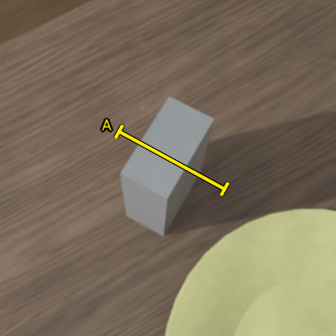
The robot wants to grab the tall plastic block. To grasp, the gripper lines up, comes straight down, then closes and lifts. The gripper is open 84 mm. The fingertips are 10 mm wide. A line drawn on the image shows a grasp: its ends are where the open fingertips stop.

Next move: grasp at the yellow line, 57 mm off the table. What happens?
It's held firmly, and lifts cleanly.
